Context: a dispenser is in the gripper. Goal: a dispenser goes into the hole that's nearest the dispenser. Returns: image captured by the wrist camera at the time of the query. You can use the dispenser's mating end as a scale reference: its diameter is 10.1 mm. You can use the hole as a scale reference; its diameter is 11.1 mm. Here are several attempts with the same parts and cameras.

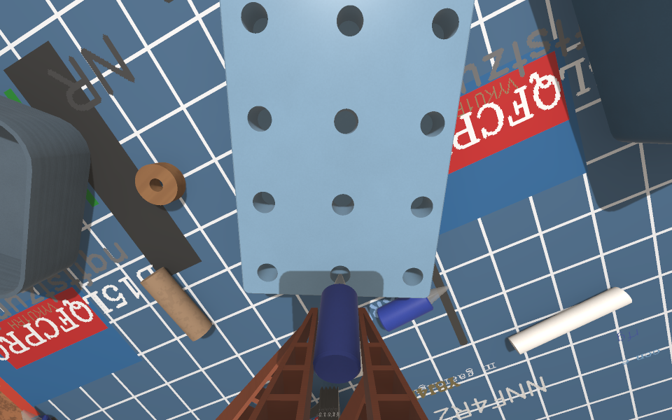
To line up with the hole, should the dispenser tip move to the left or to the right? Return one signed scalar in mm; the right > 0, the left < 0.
0

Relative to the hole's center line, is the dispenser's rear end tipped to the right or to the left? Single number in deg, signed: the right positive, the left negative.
-2

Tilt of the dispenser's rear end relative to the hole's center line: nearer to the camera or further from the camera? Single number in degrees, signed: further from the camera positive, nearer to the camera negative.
8

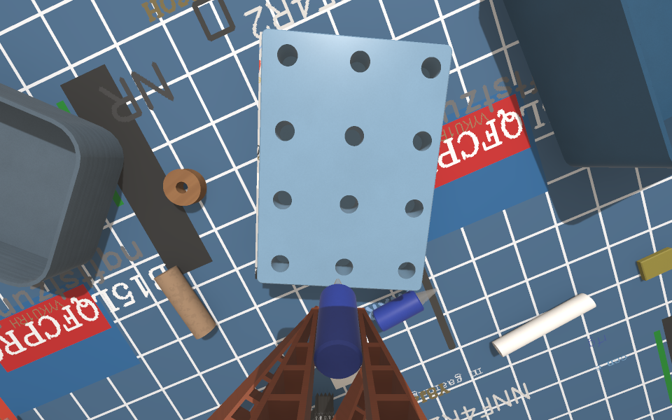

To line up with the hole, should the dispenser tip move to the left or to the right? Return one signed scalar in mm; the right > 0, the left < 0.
5

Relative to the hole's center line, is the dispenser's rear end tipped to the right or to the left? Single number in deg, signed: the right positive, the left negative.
-3

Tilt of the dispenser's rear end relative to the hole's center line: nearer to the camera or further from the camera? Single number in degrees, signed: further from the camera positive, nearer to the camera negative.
7

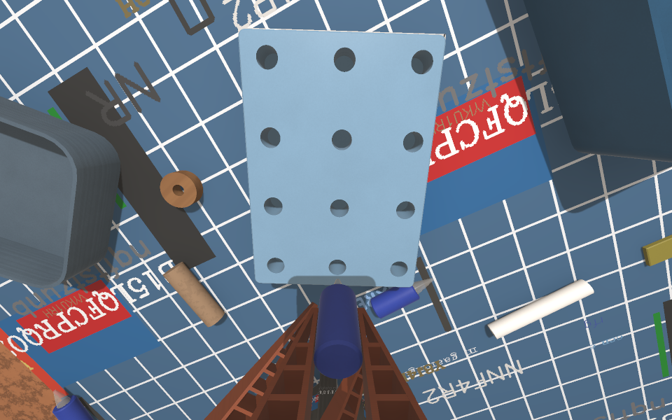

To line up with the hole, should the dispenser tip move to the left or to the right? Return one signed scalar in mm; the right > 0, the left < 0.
0

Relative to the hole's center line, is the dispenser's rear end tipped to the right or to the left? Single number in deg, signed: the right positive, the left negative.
0

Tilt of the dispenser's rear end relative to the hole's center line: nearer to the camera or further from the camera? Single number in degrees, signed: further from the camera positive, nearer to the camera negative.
0

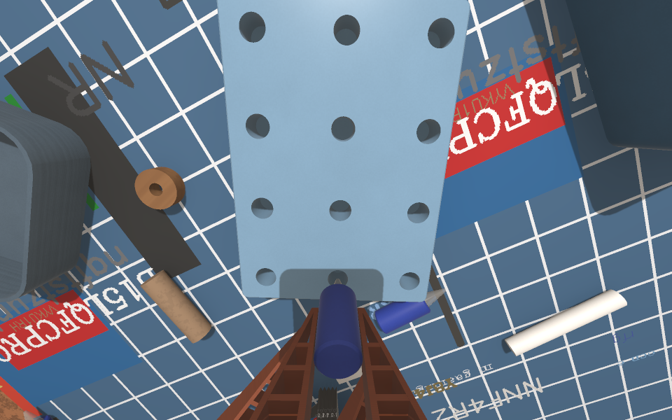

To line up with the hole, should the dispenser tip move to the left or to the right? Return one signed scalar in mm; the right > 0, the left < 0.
0

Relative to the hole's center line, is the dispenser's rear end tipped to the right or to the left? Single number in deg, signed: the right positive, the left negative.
0

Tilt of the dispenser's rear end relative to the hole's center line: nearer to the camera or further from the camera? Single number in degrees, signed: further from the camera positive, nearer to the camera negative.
0
